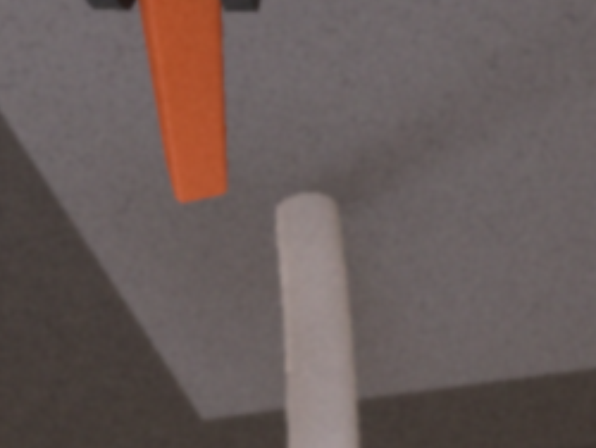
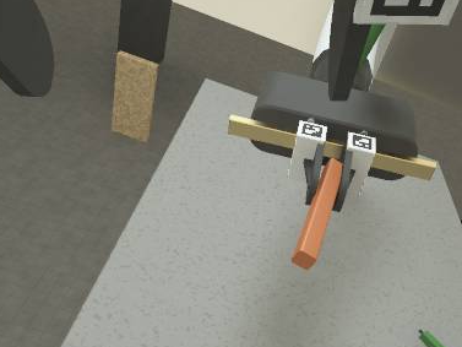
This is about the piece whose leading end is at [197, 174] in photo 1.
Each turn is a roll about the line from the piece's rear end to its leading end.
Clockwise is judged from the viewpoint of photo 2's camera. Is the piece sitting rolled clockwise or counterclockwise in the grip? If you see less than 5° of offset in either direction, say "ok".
Clockwise

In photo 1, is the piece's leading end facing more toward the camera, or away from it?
Away

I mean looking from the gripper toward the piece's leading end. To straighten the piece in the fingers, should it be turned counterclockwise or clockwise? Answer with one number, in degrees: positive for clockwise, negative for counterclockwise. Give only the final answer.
+17
